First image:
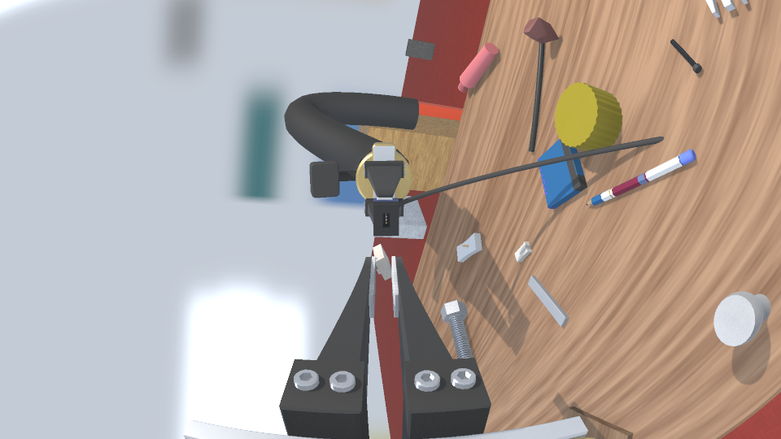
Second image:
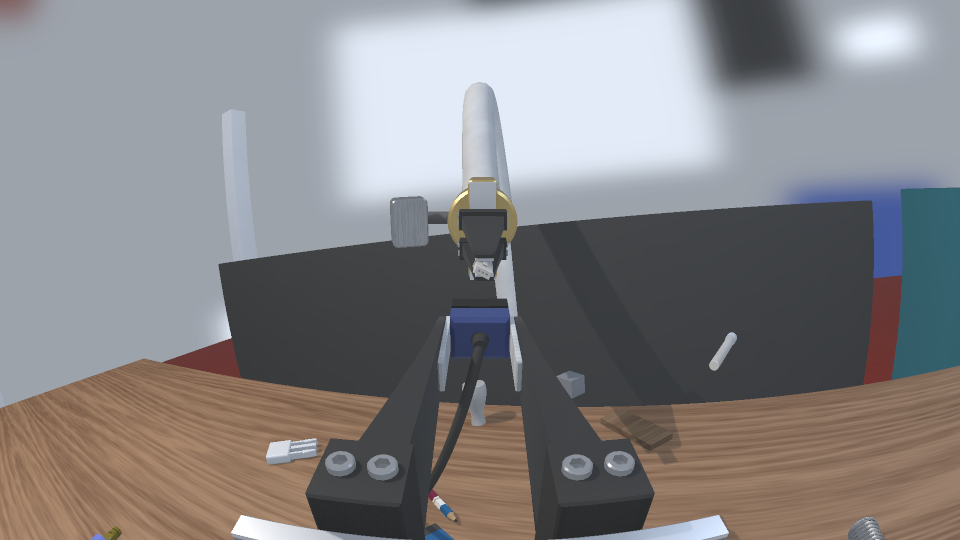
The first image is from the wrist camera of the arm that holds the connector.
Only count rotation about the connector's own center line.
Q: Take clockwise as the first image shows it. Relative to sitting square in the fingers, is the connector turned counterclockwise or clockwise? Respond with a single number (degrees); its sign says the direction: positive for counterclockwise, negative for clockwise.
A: +25.6
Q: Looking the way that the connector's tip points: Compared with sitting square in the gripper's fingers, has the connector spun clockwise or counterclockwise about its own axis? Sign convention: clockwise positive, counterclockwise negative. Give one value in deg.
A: -25.6
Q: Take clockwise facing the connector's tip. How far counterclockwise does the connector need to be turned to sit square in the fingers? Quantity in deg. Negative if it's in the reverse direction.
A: +25.6
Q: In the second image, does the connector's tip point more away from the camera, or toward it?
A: toward
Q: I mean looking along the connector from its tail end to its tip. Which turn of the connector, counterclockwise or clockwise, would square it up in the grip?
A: clockwise
